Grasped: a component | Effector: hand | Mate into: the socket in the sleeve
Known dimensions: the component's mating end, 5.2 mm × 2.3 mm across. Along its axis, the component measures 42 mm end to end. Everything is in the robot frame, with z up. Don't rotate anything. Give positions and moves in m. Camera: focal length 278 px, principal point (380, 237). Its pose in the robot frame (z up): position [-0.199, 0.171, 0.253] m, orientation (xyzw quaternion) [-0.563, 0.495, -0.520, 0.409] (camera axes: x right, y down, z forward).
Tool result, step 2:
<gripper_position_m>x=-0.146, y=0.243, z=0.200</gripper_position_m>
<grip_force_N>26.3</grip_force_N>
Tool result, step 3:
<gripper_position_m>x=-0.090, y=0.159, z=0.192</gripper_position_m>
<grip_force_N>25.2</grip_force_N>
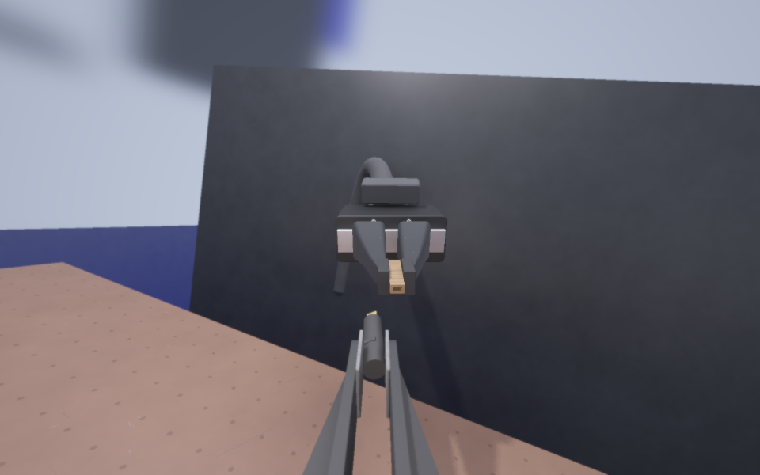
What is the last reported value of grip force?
25.2 N
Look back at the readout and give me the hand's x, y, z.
x=-0.090, y=0.159, z=0.192
